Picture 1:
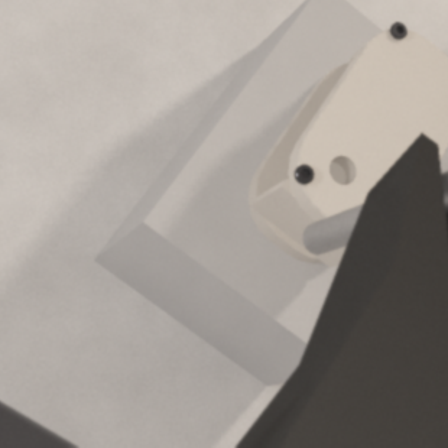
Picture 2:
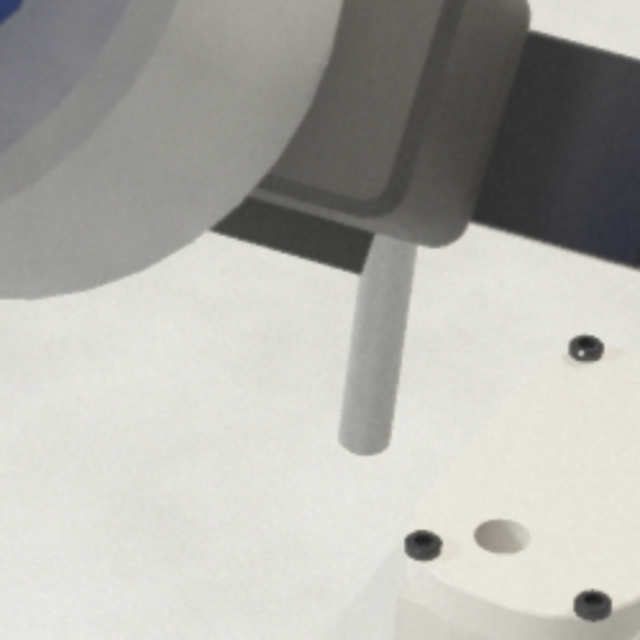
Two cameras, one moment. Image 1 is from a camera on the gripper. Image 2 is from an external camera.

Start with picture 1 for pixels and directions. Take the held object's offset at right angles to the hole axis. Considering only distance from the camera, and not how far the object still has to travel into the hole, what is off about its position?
It is too close to the camera
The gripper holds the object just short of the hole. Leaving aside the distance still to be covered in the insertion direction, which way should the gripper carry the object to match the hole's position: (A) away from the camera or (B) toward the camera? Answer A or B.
A
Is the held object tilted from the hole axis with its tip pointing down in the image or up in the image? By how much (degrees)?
3 degrees up
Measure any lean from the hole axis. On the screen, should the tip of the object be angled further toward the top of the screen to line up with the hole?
No
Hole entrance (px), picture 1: (342, 170)
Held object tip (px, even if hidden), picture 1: (315, 239)
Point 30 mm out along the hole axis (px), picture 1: (393, 141)
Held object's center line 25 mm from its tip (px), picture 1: (370, 219)
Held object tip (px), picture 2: (363, 443)
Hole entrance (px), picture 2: (502, 536)
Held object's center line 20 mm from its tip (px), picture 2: (379, 324)
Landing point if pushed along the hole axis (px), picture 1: (253, 268)
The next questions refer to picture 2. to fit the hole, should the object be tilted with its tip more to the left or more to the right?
right
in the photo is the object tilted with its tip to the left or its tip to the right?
left
